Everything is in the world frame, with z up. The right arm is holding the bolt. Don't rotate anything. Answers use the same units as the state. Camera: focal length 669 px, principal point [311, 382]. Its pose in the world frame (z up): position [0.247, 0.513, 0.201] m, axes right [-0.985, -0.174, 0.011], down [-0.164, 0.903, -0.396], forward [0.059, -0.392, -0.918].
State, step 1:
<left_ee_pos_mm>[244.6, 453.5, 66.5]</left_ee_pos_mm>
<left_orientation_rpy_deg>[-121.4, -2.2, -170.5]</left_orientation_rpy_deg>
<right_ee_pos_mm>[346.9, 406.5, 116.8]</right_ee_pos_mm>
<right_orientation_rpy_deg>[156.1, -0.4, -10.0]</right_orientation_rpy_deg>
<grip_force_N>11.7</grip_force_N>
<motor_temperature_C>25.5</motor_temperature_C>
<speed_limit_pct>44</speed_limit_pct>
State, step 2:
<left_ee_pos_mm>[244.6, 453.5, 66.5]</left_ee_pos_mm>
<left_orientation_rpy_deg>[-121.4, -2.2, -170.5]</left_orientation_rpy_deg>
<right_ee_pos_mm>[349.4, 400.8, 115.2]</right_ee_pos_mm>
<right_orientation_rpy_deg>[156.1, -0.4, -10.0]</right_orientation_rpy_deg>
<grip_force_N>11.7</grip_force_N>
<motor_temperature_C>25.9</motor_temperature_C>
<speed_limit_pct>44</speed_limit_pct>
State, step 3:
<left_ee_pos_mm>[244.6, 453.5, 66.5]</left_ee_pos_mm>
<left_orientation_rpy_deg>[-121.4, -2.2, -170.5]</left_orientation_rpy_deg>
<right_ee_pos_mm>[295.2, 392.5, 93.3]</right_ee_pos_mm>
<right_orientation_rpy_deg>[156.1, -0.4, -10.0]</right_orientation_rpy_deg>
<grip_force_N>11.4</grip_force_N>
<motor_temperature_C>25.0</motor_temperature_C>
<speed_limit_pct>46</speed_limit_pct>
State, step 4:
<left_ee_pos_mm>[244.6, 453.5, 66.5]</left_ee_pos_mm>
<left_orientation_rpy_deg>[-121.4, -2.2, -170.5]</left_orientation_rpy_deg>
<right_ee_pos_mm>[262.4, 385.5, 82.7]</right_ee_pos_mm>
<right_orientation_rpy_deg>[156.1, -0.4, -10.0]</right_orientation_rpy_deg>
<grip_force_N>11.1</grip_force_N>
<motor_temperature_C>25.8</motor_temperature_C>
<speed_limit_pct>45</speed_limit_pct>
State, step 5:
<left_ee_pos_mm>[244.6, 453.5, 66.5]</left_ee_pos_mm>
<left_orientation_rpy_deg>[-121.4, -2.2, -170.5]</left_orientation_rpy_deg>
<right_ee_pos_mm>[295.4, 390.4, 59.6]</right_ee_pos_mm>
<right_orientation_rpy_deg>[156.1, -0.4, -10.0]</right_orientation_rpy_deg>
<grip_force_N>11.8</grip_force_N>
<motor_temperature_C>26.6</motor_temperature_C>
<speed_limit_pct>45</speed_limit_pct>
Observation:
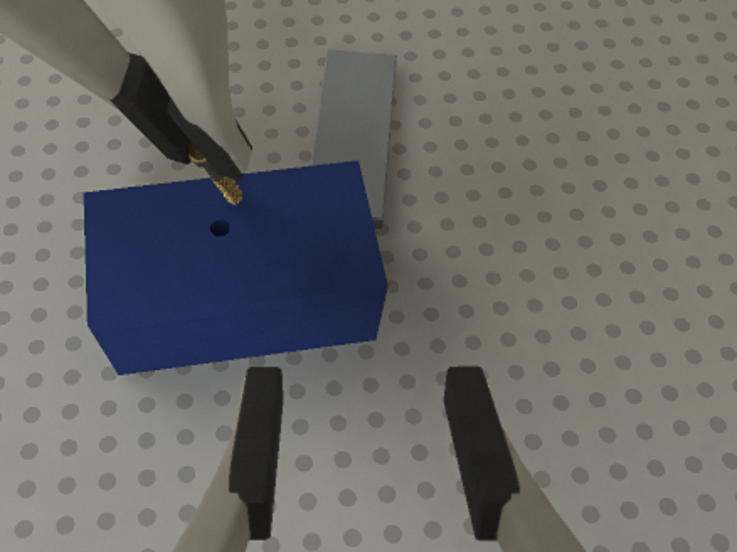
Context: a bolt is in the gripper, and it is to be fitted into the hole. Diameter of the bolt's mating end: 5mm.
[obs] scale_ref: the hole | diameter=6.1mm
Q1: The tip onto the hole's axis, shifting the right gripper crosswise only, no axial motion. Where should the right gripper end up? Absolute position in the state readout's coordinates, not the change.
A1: [297.6, 401.9, 59.6]

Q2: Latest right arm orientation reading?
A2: [156.1, -0.4, -10.0]

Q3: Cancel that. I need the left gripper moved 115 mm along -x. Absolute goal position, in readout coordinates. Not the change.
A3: [129.6, 453.5, 66.5]
